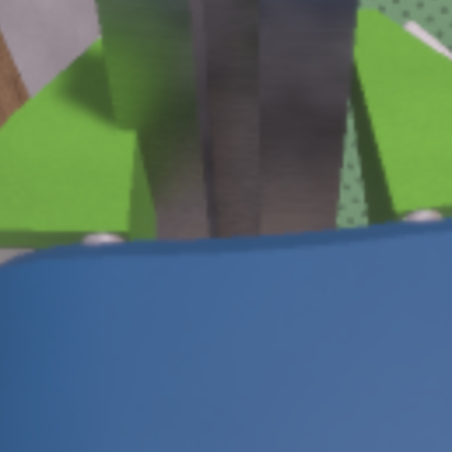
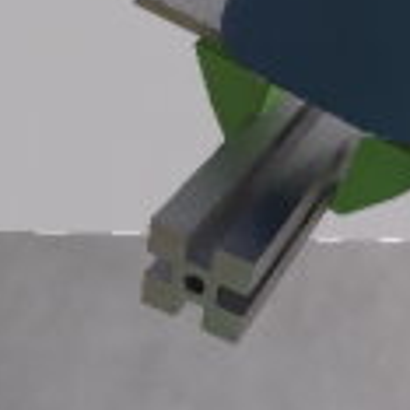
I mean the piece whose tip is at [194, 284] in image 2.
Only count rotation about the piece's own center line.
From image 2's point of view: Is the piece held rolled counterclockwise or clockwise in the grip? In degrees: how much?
8 degrees counterclockwise
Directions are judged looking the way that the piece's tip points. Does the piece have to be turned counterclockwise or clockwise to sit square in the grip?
Counterclockwise
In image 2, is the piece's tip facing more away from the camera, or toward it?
Toward
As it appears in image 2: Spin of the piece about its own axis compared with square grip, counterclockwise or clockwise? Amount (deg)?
8 degrees counterclockwise
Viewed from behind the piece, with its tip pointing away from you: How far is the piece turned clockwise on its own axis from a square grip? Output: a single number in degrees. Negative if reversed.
+8
